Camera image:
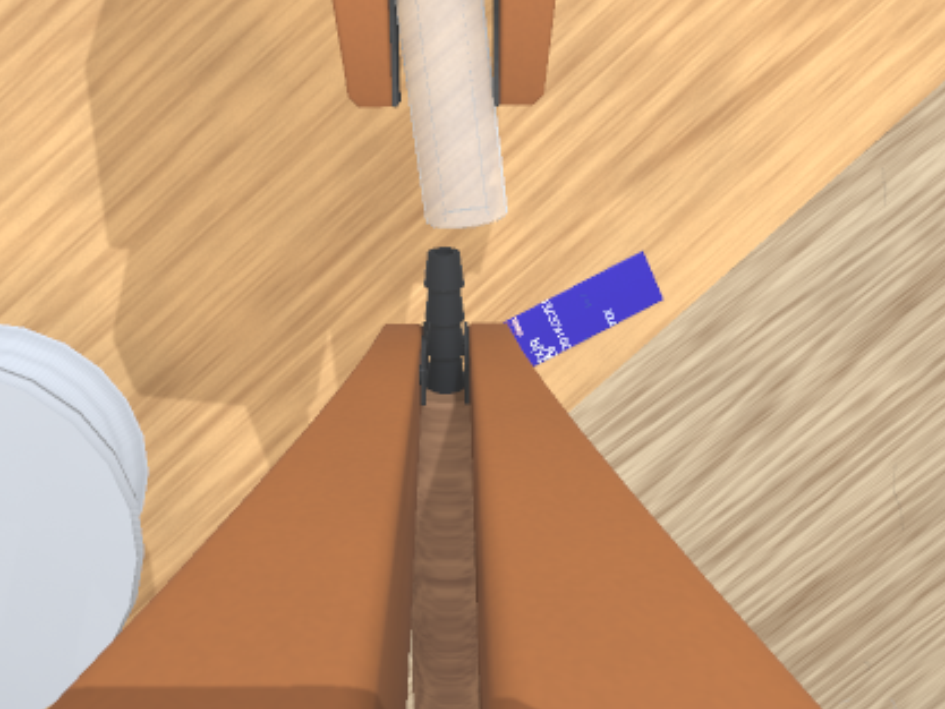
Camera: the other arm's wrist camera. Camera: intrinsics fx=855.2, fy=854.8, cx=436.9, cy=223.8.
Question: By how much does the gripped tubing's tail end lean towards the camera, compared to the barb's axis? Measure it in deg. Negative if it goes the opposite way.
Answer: 0
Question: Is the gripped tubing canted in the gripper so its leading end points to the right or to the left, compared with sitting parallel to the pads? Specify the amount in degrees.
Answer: Right, 6 degrees
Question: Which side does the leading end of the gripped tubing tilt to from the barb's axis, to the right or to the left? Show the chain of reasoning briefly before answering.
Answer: Leading end at (466, 217)
20 mm back along its center line: (448, 70)
If it were straight, that would be at (465, 68)
The difference has a component of 17.3 px to the left
At about 7.7 px/mm, that's 17.3 / 7.7 = 2.2 mm
Its tail end leans asin(2.2 / 20) = 6° that way, so its leading end points to the right
Answer: Right
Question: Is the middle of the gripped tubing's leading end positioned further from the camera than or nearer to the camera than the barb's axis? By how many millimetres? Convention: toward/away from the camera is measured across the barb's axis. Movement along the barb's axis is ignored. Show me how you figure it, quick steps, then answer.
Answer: Leading end at (466, 217), barb at (443, 251)
Gap along the axis ≈ 3.4 mm
Pushed straight on, it lands at (467, 241)
Its miss has a component of 9.8 px further from the camera
Scale that way ≈ 2.16 px/mm
Offset = 9.8 / 2.16 = 4.5 mm
Answer: Further, 4.5 mm
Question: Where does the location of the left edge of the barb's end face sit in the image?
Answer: (427, 252)
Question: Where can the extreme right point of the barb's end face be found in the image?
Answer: (459, 251)
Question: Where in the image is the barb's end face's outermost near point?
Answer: (443, 256)
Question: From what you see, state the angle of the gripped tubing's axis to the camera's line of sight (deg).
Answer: 75 degrees
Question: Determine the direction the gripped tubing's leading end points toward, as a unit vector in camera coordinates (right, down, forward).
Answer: [0.13, 0.96, 0.26]
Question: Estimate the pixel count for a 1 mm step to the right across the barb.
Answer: 7.6
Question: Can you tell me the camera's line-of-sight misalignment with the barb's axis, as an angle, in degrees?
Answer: 73 degrees
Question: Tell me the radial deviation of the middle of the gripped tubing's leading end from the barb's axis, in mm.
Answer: 5.5 mm
